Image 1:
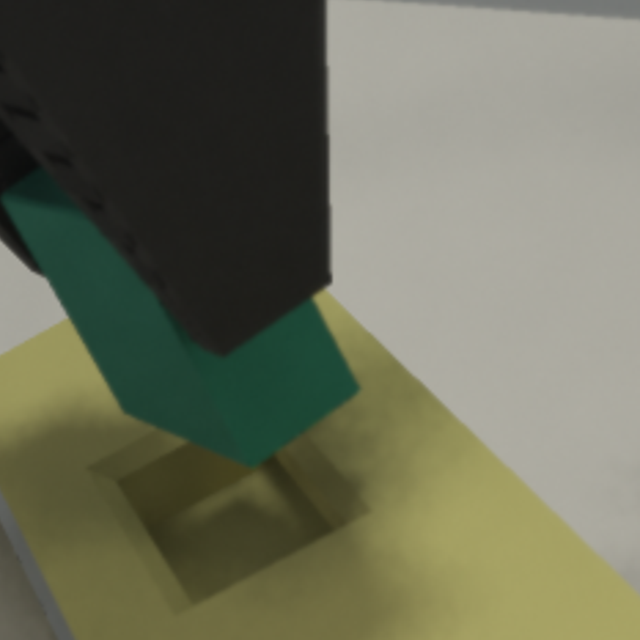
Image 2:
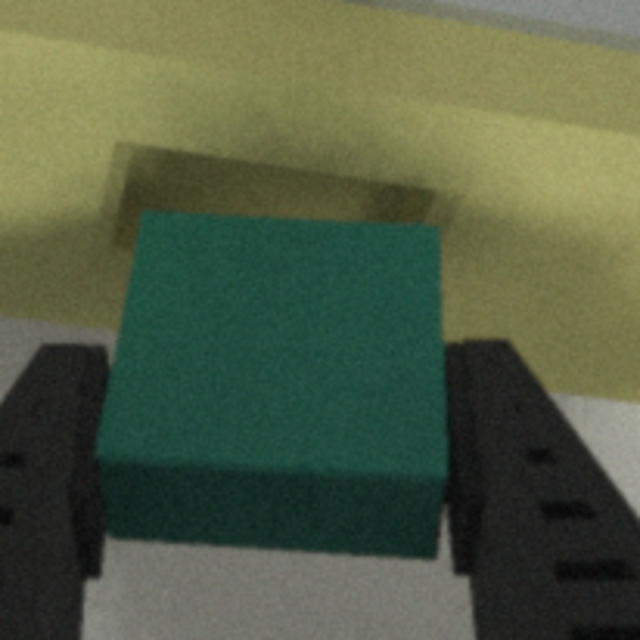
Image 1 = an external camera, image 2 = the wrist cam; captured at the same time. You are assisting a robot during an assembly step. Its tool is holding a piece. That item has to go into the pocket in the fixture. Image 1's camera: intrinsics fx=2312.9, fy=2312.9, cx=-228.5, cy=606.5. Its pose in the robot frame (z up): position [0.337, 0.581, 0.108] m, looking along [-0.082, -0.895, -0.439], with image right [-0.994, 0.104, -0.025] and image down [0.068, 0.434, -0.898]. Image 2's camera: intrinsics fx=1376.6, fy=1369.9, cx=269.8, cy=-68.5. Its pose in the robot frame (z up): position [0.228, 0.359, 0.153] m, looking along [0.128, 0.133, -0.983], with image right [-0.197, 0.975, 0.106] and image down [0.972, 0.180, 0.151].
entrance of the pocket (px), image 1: (218, 487)
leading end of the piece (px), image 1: (237, 405)
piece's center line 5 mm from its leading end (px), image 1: (213, 361)
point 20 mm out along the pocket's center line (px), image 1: (130, 315)
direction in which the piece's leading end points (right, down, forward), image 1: [0.52, 0.78, 0.36]
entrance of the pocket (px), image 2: (270, 234)
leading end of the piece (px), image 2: (290, 258)
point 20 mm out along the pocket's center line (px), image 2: (271, 404)
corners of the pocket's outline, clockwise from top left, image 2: (132, 157), (438, 205), (396, 304), (107, 262)
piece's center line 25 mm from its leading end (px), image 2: (270, 501)
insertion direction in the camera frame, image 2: [-0.01, -0.58, 0.81]
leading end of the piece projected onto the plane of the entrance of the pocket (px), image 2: (289, 202)
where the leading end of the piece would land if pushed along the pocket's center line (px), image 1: (267, 465)
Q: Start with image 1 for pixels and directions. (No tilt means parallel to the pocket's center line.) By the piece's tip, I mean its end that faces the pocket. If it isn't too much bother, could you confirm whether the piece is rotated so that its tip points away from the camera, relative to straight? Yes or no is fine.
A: No
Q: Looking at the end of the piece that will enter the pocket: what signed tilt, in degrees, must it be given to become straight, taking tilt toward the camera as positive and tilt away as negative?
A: -4°
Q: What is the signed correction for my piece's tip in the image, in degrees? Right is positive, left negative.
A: -2°
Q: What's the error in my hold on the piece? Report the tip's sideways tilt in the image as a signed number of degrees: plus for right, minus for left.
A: 2°
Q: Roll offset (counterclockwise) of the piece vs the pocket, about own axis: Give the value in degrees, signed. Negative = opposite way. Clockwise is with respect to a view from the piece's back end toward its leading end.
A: 13
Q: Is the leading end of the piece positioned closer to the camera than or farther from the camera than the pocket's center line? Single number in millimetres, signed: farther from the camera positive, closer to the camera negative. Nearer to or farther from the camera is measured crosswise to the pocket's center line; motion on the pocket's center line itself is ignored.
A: -0.3
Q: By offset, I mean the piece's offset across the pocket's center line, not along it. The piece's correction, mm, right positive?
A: -5.0 mm
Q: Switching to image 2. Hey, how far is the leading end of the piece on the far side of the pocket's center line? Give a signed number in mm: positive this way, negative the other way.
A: -4.6
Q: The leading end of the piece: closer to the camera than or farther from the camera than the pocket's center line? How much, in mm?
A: closer, 4.6 mm
